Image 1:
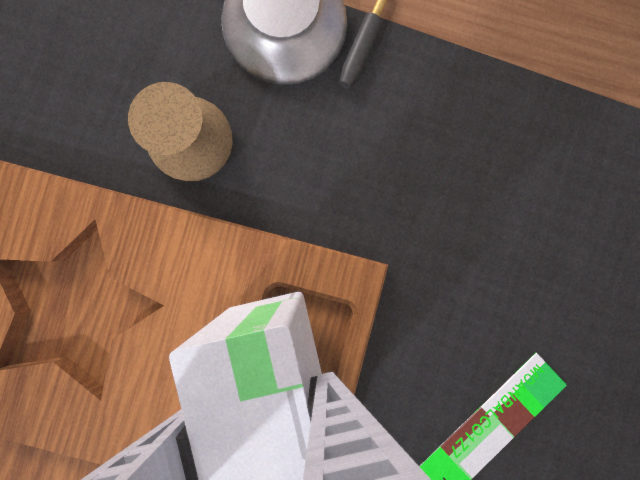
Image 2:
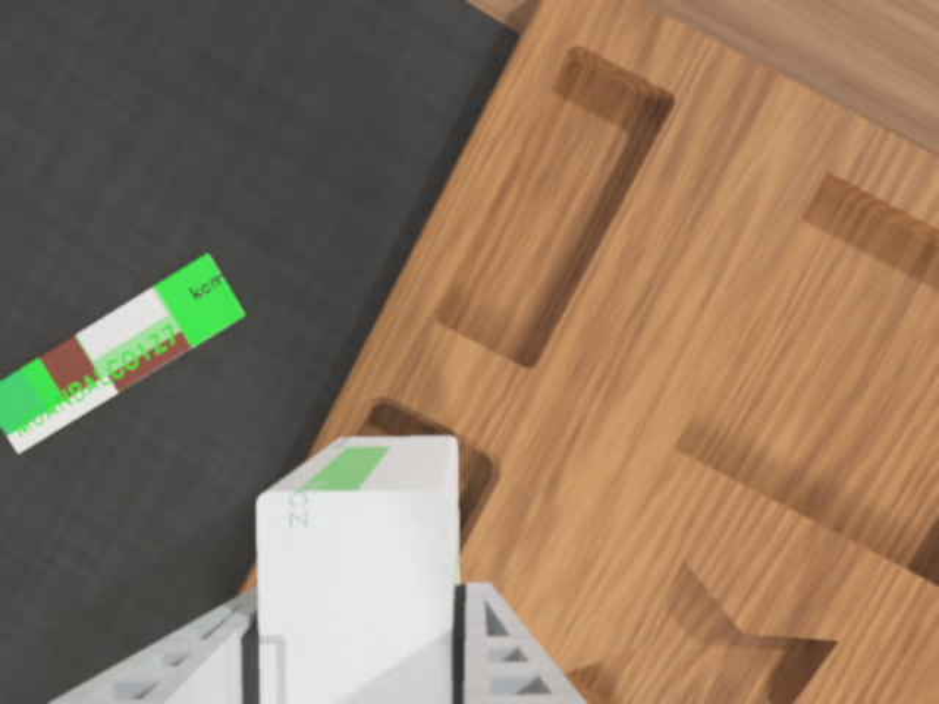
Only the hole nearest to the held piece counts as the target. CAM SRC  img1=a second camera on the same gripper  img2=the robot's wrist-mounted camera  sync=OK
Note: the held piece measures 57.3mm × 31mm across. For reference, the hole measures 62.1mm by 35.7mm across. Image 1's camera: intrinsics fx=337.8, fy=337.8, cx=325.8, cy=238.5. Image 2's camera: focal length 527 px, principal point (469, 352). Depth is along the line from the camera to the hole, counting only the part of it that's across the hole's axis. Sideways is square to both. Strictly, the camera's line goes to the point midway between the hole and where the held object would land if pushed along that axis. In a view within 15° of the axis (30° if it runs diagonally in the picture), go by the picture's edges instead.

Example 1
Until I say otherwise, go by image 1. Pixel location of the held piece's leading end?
(280, 369)

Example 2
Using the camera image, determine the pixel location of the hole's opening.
(293, 370)

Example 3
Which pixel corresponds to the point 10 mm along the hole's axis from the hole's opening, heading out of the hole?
(291, 380)

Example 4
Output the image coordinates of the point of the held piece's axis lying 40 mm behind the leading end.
(261, 428)

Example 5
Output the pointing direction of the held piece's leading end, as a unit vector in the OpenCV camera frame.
[0.00, -0.02, 1.00]

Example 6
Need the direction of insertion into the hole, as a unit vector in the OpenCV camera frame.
[-0.02, 0.03, 1.00]

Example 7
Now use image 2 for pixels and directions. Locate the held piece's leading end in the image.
(397, 549)

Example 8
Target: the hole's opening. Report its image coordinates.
(382, 536)

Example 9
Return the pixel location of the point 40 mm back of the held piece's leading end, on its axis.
(366, 637)

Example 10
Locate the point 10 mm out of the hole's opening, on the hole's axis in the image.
(374, 553)

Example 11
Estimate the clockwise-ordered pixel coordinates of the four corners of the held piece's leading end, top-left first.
(334, 437), (457, 436), (460, 660), (338, 662)

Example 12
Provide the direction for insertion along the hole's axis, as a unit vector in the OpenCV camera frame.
[0.03, -0.06, 1.00]

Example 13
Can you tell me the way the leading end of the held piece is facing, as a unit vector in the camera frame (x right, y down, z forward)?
[0.00, -0.02, 1.00]

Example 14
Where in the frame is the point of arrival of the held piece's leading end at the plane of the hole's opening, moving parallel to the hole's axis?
(399, 545)

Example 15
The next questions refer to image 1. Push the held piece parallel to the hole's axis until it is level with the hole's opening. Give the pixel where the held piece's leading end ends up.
(281, 367)

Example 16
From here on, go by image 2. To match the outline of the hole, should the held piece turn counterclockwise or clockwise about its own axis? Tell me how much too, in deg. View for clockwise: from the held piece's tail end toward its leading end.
Clockwise, 28°

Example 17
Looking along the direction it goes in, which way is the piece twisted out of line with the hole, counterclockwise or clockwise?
It's twisted 28° counterclockwise out of line.

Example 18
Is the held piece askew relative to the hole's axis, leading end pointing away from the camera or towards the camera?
Away

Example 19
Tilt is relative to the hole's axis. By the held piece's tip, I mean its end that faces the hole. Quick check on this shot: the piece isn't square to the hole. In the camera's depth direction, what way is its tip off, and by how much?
Away from the camera, 3°

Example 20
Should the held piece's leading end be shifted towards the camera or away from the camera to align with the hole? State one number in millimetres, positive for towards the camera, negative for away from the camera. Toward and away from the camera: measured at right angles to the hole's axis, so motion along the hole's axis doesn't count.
0

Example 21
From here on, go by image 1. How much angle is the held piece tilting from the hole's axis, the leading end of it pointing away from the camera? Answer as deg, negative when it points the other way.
-3

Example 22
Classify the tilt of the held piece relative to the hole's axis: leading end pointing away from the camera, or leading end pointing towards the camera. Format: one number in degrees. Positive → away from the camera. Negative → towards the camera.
-3
